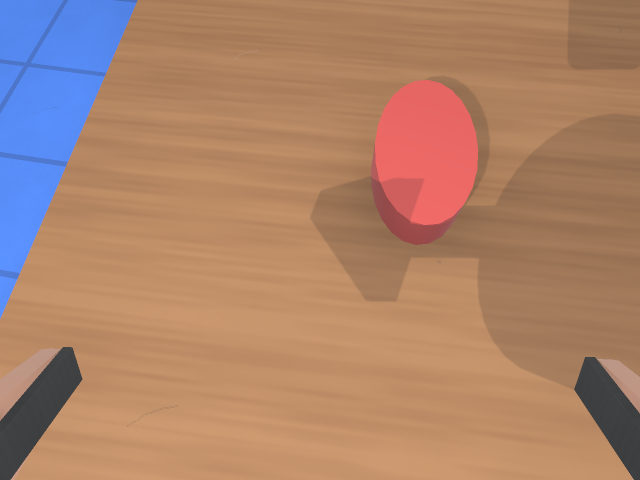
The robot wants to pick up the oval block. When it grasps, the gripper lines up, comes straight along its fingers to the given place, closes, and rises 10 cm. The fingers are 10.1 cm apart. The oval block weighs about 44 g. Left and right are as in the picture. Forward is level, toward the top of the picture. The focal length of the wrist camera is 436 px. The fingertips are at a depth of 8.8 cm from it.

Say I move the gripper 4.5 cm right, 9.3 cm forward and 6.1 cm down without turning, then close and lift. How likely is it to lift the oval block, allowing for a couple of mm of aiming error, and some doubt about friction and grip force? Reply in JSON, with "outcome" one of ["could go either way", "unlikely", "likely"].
{"outcome": "could go either way"}

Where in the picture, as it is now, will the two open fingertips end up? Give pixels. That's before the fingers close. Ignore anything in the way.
(311, 156) and (556, 158)
